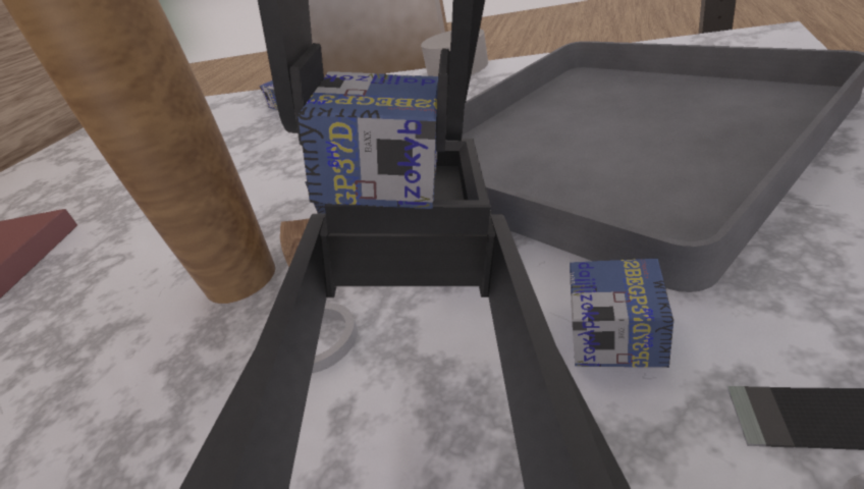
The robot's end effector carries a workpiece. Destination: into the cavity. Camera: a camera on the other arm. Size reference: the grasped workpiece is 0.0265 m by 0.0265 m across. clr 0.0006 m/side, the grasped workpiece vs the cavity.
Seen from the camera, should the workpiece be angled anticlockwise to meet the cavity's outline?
Yes

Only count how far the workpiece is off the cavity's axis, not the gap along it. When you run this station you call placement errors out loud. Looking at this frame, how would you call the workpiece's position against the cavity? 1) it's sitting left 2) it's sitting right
1

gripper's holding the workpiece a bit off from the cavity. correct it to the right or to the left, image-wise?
to the right

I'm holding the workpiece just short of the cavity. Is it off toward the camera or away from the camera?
It's off toward the camera.

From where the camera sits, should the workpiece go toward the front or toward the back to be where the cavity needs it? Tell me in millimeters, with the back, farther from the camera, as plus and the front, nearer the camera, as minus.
+6.4 mm
